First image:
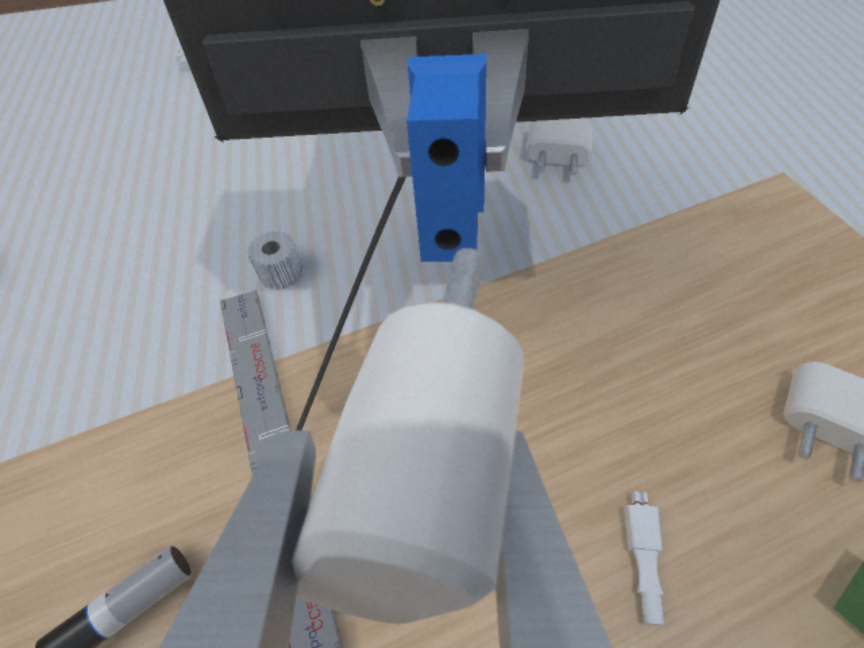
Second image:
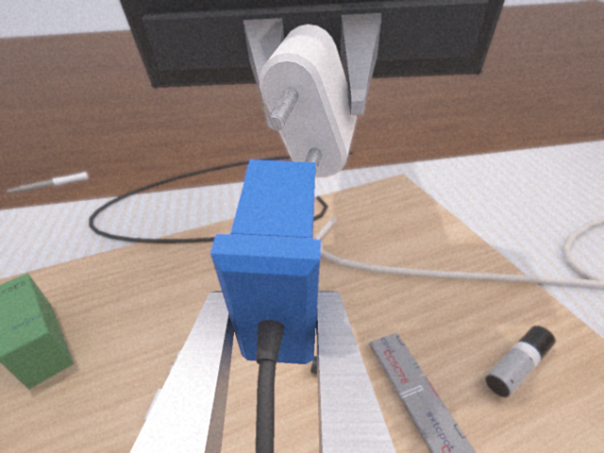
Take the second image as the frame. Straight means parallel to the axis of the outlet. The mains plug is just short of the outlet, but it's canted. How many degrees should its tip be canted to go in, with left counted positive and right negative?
-9°
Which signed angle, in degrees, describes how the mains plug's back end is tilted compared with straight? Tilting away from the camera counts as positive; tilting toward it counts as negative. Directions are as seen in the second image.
+2°
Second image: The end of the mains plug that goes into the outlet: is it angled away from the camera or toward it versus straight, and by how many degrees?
Toward the camera, 2°
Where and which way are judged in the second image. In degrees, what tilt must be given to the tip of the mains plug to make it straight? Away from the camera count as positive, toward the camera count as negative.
+2°
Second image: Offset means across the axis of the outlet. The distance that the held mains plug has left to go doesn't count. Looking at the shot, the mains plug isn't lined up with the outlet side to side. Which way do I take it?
Right
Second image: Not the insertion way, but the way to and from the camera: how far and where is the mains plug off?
1.7 mm too far from the camera
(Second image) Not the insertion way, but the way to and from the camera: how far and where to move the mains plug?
1.7 mm closer to the camera
